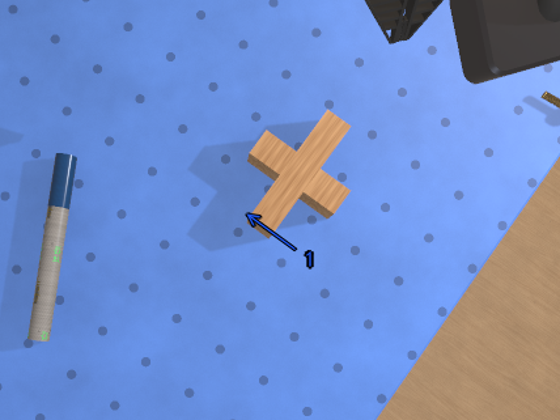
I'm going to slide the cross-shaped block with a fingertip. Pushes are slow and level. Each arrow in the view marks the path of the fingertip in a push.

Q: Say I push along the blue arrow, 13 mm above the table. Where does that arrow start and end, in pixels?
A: From [294, 249] to [248, 214]

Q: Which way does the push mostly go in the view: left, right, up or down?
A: left

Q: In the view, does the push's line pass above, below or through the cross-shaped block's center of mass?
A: Below it

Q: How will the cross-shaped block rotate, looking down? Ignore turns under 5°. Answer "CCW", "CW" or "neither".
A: CW
